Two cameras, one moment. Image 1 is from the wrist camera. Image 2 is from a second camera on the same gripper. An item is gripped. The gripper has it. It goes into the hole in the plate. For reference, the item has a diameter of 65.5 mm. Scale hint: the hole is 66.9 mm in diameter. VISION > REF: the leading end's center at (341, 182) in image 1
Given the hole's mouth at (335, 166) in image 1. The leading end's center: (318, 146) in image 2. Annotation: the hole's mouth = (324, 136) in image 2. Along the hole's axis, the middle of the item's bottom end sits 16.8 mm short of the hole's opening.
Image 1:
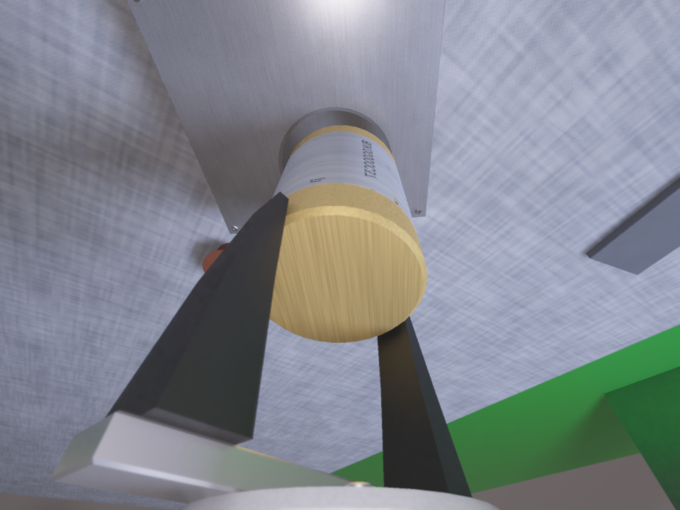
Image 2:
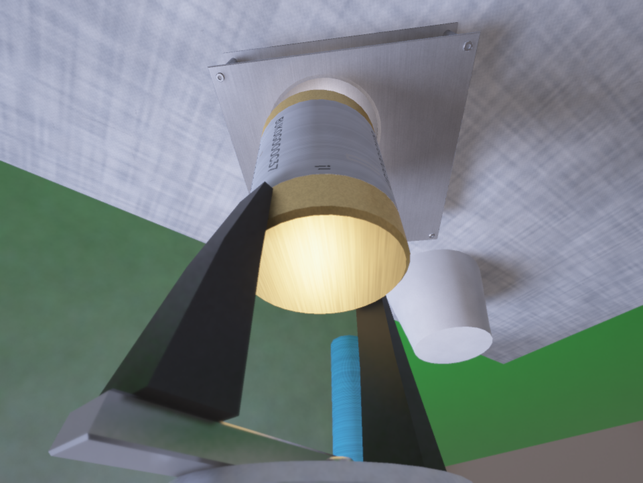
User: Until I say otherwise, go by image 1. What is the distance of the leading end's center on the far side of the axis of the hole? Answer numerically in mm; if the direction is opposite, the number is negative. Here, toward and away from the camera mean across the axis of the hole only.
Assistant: 1.4
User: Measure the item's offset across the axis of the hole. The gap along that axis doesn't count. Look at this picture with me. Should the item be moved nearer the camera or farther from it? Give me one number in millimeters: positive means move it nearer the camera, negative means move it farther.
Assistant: +1.4 mm
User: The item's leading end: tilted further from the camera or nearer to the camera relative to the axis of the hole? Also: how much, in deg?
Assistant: further, 5°
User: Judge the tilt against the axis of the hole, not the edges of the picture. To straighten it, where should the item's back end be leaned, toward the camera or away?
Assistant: It should be leaned away from the camera.
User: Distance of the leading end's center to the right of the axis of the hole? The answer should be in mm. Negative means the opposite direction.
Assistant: 3.7
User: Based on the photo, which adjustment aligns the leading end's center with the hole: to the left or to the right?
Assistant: left
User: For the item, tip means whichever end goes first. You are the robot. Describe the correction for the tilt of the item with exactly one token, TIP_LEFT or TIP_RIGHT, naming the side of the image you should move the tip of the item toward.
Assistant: TIP_LEFT
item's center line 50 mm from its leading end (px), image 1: (338, 227)
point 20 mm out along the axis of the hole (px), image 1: (335, 182)
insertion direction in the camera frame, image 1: [0.00, -0.67, 0.74]
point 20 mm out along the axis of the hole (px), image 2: (324, 151)
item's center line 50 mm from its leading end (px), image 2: (320, 203)
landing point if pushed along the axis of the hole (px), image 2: (318, 134)
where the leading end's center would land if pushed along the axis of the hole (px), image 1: (341, 168)
